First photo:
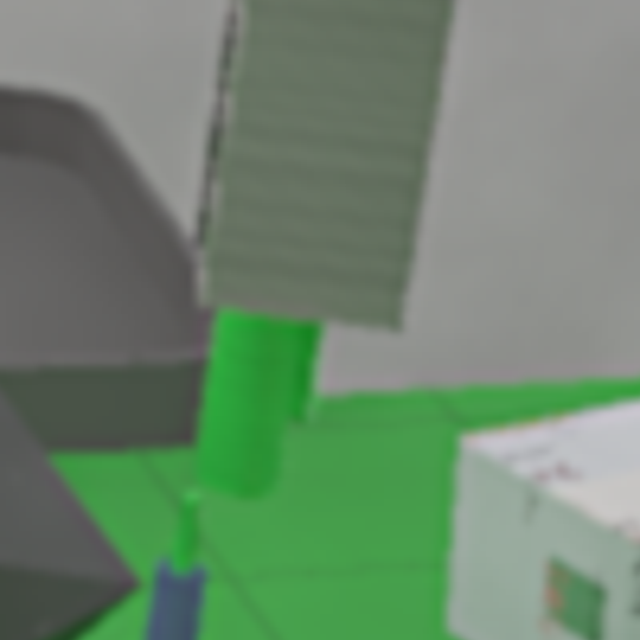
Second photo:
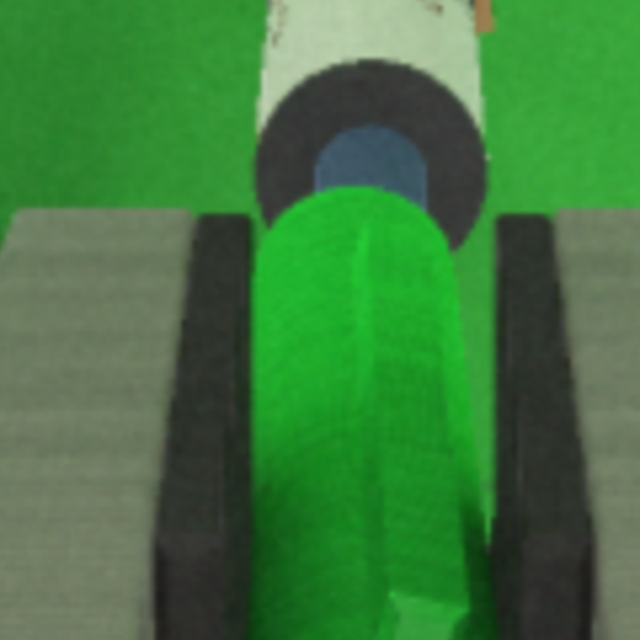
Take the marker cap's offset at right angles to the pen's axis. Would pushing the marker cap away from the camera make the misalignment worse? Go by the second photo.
No
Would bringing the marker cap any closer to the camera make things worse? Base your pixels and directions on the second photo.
Yes
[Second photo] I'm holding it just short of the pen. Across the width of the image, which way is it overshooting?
To the left.
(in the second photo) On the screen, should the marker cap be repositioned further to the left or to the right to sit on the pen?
It should be repositioned further to the right.
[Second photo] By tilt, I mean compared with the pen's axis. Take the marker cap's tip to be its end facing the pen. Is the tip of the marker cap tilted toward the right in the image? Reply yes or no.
no
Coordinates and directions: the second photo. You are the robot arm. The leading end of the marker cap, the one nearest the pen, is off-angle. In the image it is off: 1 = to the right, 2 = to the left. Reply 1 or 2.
2
